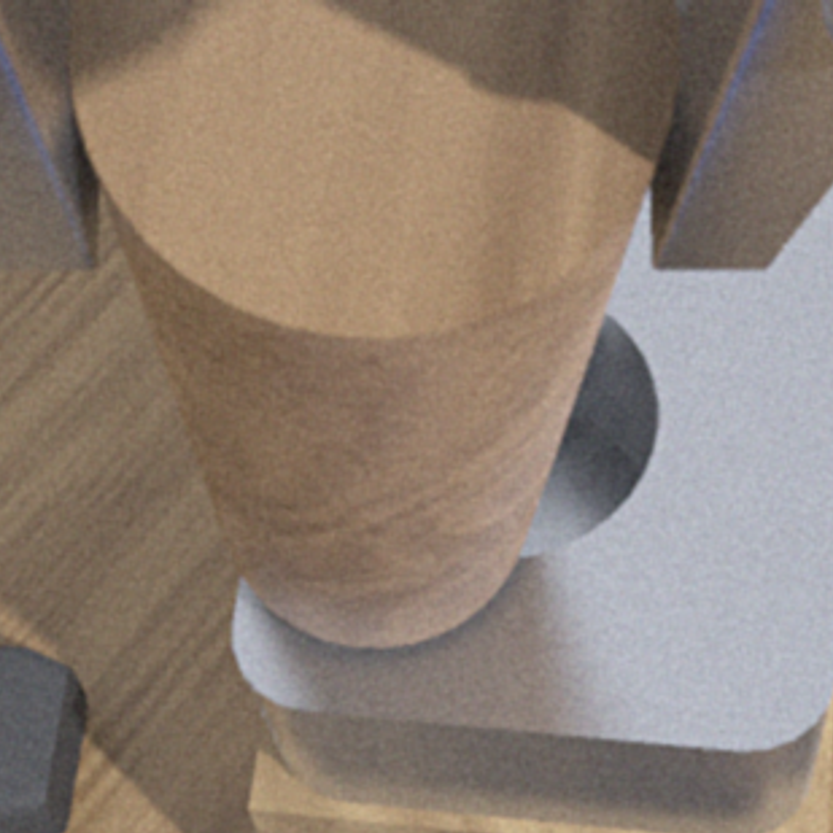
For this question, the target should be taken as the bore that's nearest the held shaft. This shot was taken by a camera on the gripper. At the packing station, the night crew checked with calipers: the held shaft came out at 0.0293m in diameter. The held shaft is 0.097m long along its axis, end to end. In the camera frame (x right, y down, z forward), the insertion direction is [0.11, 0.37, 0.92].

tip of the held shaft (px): (374, 491)
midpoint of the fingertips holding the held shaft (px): (374, 148)
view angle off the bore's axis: 28°
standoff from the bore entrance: 5.4 mm
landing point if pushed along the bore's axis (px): (381, 516)
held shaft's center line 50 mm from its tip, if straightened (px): (294, 186)
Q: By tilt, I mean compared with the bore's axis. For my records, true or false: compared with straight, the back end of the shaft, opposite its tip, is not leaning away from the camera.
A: True
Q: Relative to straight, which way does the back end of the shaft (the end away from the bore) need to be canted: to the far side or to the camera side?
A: Far side
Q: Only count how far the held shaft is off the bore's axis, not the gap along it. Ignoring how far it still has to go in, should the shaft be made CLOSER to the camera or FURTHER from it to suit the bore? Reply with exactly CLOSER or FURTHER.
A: FURTHER
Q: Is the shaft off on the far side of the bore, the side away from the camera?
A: No
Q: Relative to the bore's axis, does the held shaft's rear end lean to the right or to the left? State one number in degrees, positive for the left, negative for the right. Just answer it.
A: -4
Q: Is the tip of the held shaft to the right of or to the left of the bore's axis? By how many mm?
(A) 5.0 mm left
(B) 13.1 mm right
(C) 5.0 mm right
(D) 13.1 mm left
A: D
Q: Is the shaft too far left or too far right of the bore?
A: left
